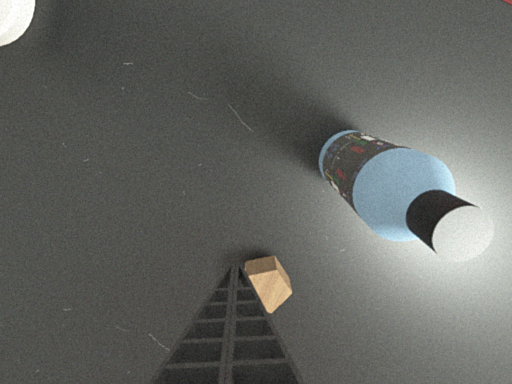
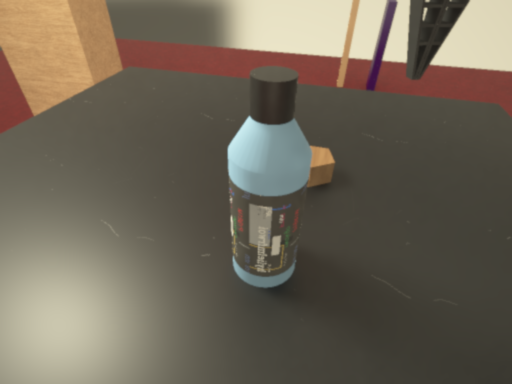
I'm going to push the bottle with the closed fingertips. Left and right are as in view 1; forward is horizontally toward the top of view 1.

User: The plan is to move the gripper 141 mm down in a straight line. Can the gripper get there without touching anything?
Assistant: Yes.
